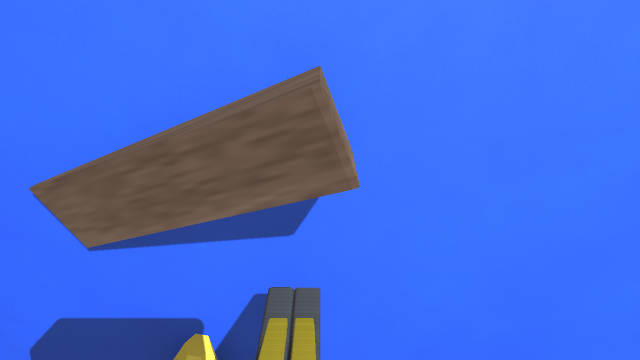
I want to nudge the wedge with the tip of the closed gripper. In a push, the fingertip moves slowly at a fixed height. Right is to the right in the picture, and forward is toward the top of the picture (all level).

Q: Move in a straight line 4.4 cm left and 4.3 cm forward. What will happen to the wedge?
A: It slides, and turns clockwise by about 20° (seen from above).

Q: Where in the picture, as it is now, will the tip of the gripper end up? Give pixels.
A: [153, 206]

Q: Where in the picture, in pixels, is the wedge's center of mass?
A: [217, 165]

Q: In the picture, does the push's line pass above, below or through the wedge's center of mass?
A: Below it
